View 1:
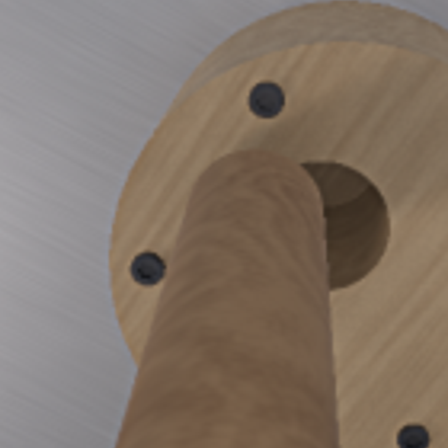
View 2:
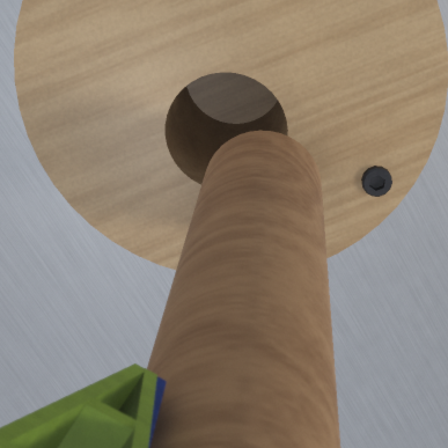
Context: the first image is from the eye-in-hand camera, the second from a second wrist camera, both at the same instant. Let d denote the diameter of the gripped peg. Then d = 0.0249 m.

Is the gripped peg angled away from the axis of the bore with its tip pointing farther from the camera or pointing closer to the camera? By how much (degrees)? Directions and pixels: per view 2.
1° farther
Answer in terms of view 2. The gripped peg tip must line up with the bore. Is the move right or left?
left
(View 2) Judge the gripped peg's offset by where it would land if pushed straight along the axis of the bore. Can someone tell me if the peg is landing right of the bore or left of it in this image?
It's landing right of it.
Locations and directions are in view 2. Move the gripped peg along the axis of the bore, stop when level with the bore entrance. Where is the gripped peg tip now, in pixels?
x=263, y=177
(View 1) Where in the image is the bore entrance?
x=321, y=227
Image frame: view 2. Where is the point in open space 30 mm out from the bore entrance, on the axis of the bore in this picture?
x=220, y=178
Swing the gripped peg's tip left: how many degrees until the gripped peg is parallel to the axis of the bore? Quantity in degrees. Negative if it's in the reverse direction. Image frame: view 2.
+2
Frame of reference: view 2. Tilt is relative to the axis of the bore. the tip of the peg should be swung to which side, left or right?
left
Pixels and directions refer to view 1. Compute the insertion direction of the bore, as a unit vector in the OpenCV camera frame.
[0.02, -0.35, 0.94]
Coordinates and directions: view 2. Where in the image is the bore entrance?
x=226, y=132
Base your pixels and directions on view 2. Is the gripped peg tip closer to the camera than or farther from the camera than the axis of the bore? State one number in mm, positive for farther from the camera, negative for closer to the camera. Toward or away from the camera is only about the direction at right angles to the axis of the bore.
+9.5
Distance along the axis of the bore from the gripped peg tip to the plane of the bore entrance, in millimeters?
6.3 mm
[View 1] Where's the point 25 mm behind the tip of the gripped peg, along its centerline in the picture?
x=250, y=263
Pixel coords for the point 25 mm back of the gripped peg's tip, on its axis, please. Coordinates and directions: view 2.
x=258, y=229
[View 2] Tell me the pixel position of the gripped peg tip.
x=262, y=187
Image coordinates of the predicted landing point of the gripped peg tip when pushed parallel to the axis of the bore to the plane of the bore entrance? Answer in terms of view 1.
x=257, y=204
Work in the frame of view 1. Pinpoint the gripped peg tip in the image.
x=255, y=215
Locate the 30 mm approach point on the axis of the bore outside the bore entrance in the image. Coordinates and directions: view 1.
x=318, y=286
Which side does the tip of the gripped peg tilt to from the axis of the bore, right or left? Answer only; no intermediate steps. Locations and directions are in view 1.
left
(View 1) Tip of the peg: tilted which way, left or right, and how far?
2° to the left
